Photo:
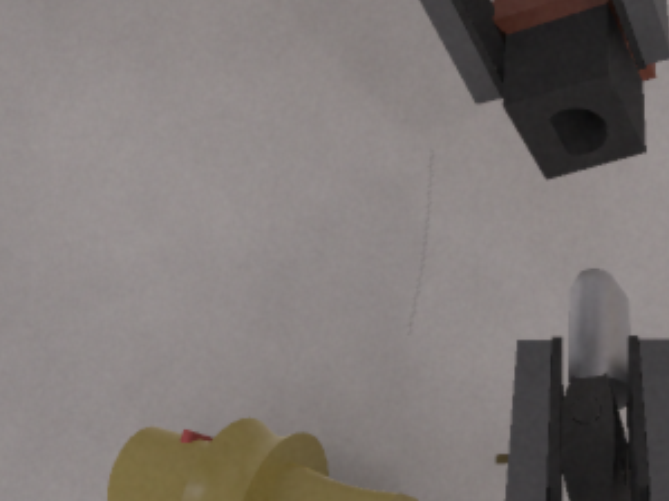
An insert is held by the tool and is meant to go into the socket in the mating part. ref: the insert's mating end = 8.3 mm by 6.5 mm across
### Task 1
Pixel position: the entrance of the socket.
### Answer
[576, 132]
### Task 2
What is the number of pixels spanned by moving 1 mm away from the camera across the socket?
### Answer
5.6
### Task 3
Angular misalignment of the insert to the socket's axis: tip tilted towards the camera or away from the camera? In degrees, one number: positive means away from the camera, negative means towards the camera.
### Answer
-1
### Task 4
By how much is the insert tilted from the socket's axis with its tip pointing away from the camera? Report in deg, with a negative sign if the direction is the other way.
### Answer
-1
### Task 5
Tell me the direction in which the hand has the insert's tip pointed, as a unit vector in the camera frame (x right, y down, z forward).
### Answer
[-0.01, -0.85, 0.53]
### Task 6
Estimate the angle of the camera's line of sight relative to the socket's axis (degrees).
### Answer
44 deg
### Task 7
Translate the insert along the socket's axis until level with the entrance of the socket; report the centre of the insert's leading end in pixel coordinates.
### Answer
[592, 119]
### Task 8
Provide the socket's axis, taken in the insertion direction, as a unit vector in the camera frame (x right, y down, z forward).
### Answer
[-0.01, -0.83, 0.56]
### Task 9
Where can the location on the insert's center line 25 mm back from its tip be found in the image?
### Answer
[596, 464]
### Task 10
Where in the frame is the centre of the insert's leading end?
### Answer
[594, 281]
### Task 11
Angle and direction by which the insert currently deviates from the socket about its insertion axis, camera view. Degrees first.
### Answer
10° clockwise
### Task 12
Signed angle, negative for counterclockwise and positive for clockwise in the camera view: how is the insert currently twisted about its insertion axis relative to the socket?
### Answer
10°
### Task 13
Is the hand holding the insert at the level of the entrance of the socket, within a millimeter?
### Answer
no
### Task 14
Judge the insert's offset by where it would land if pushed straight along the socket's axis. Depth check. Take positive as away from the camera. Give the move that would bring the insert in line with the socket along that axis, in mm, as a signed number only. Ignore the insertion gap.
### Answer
+2
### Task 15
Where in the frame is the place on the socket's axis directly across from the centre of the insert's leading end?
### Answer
[576, 293]
